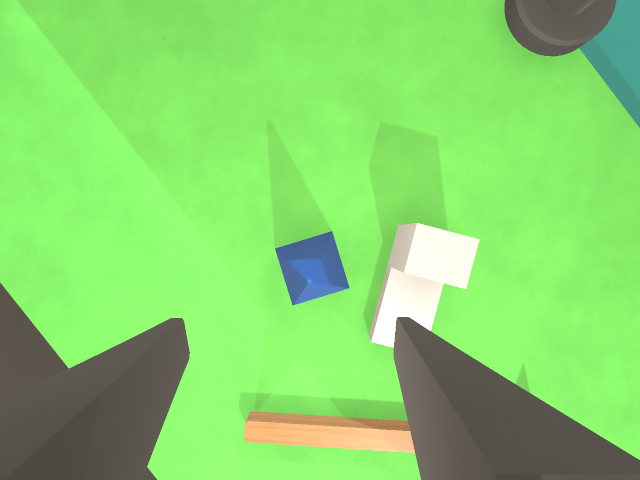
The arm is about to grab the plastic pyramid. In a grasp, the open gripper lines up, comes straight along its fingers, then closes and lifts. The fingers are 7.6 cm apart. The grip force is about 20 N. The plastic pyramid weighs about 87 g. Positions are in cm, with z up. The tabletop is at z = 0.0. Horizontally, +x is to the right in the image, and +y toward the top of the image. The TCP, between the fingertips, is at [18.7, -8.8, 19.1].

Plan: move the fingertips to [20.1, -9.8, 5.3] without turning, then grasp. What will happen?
It slips out as the fingers close.

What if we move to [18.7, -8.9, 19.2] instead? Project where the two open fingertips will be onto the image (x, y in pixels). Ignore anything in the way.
[187, 341] and [397, 340]
